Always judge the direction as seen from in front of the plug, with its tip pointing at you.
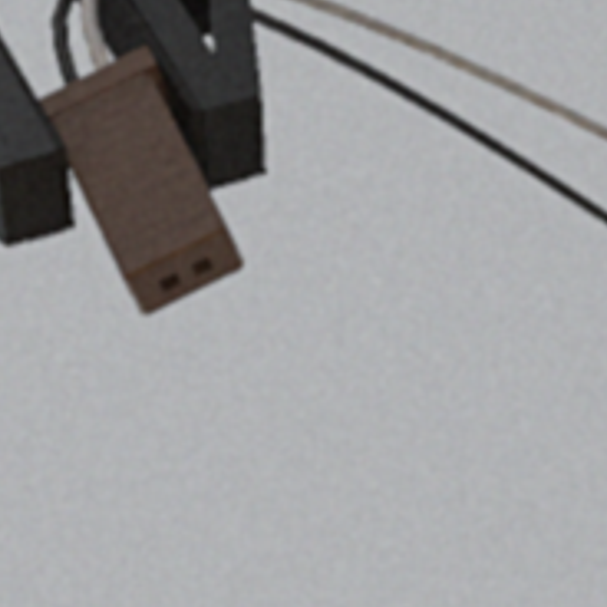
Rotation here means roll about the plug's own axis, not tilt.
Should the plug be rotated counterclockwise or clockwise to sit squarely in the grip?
clockwise

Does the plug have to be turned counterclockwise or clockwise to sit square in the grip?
clockwise
